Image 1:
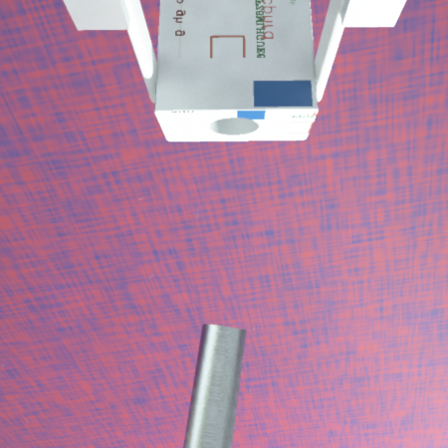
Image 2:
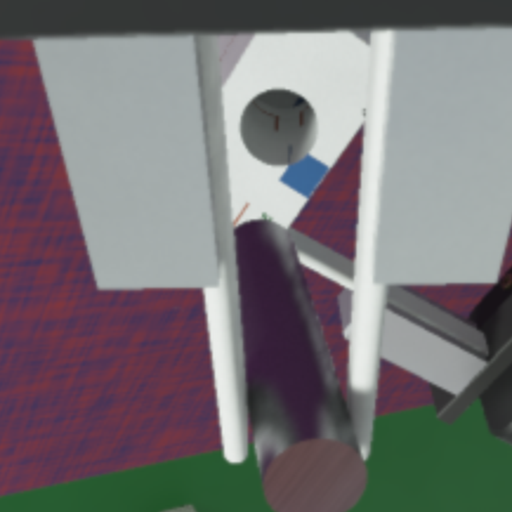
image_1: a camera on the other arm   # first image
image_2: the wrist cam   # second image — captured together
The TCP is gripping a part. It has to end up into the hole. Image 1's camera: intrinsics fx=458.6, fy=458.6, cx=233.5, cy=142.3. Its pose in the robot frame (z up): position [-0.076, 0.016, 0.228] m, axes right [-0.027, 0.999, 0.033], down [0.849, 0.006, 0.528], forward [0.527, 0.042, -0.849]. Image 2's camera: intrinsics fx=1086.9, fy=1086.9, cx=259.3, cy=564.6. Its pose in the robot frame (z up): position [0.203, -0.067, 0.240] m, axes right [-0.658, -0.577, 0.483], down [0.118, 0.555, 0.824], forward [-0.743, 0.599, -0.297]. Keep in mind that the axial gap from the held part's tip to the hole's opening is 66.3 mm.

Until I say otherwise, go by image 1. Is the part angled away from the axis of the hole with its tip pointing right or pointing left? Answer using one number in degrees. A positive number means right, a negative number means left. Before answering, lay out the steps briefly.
Tip at [224, 327]
30 mm back along its center line: [209, 437]
If it were straight, that would be at [224, 436]
The difference has a component of 15.1 px left
At about 3.4 px/mm, that's 15.1 / 3.4 = 4.4 mm
Its rear end leans asin(4.4 / 30) = 8° that way, so its tip points right
So: +8
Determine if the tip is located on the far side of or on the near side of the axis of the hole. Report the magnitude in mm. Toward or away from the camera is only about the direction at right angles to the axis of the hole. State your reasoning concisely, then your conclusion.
Image 1: tip at [224, 327], hole at [233, 126]
Image 2: tip at [257, 256], hole at [278, 128]
Let g be the gap along the axis, d the offset away from image 1's camera, and s the offset to the right in image 1
s ≈ -3.5 mm
In image 1 it looks 63.5 mm out along the axis: 0.94 g + 0.35 d = 63.5
In image 2 it looks -2.0 mm across the axis (right is positive): -0.87 d - 0.5 s = -2.0
Solving: g = 65.9 mm, d = 4.3 mm
So: far side, 4.3 mm
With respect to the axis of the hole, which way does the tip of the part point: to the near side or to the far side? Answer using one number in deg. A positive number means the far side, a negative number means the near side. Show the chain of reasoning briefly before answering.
Tip at [224, 327]
30 mm back along its center line: [209, 437]
If it were straight, that would be at [224, 436]
The difference has a component of 2.7 px to the near side
At about 0.98 px/mm, that's 2.7 / 0.98 = 2.8 mm
Its rear end leans asin(2.8 / 30) = 5° that way, so its tip points to the far side
So: +5
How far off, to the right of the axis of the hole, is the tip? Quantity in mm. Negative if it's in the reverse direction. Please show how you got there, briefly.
Tip at [224, 327], hole at [233, 126]
Gap along the axis ≈ 66.3 mm
Pushed straight in, it lands at [224, 131]
Its miss has a component of 9.8 px left
Scale that way ≈ 2.78 px/mm
Offset = 9.8 / 2.78 = 3.5 mm
So: -3.5
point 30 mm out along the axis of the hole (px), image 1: [234, 211]
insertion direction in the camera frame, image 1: [-0.01, -0.95, 0.32]
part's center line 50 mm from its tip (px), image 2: [296, 406]
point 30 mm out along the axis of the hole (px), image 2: [274, 190]
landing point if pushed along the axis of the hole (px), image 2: [271, 104]
